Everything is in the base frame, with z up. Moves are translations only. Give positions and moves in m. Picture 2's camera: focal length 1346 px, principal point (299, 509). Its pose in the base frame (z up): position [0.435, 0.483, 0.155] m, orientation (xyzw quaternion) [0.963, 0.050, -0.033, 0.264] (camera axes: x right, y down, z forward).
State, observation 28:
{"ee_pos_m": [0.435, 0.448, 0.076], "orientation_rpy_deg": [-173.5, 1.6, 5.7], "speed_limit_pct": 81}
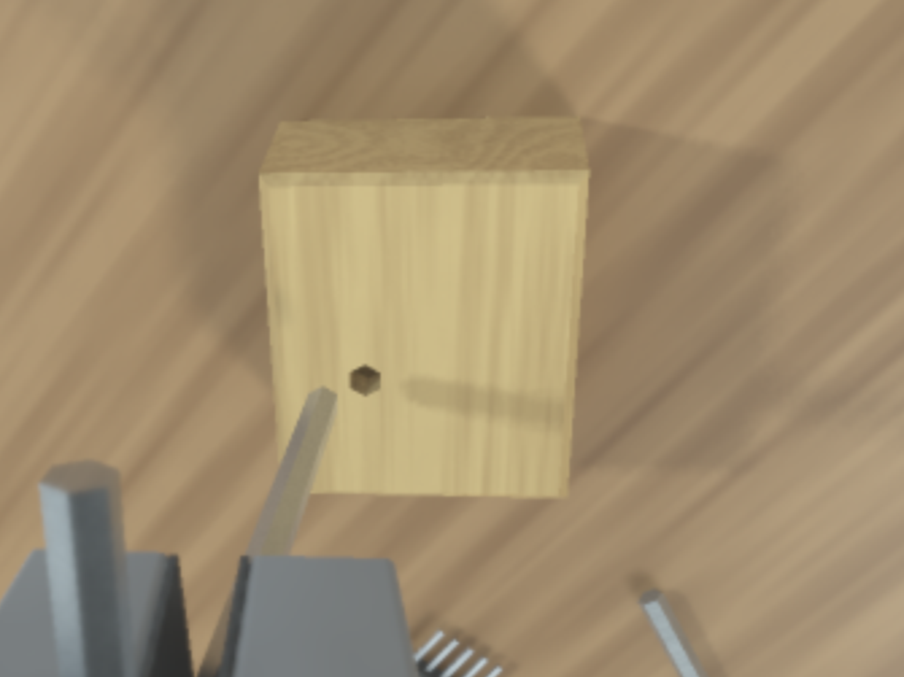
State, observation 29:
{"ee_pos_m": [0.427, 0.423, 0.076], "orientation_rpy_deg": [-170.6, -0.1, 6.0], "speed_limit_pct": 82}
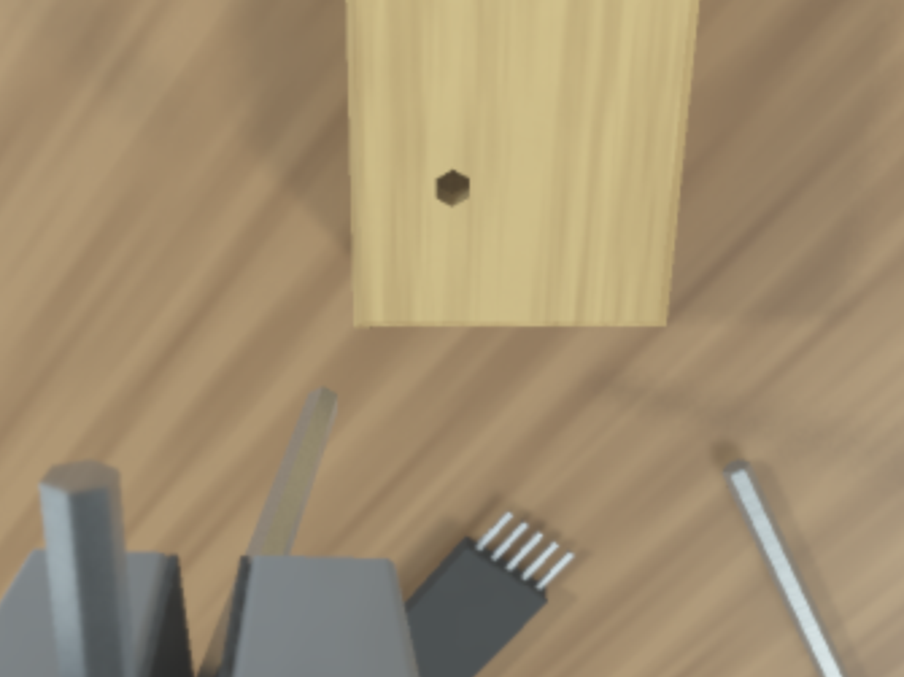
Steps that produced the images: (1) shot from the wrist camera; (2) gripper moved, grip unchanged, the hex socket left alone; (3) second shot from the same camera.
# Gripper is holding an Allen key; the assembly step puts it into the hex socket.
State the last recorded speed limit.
82%
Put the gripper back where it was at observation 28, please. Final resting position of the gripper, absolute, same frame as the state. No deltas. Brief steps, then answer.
Now at [0.427, 0.423, 0.076]
Move by [0.008, 0.025, 0.000]
x: 0.427 + 0.008 = 0.435
y: 0.423 + 0.025 = 0.448
z: 0.076 + 0.000 = 0.076
Answer: [0.435, 0.448, 0.076]
